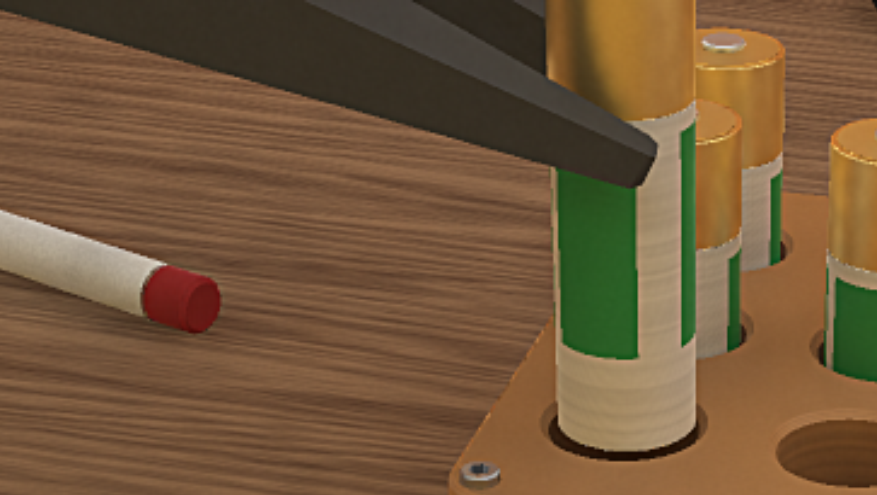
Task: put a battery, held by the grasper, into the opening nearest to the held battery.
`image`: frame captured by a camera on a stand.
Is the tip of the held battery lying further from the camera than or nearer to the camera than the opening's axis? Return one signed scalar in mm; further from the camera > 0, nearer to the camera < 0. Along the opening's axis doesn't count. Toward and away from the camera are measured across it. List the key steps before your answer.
Tip at [627, 421], opening at [624, 421]
Gap along the axis ≈ 0.2 mm
Pushed straight in, it lands at [627, 422]
Its miss has a component of 0.9 px nearer to the camera
Scale that way ≈ 3.0 px/mm
Offset = 0.9 / 3.0 = 0.3 mm
=> -0.3
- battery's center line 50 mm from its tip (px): [621, 108]
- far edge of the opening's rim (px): [623, 388]
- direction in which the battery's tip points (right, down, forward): [-0.03, 0.86, 0.51]
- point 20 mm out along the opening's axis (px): [622, 302]
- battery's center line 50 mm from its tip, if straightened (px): [623, 109]
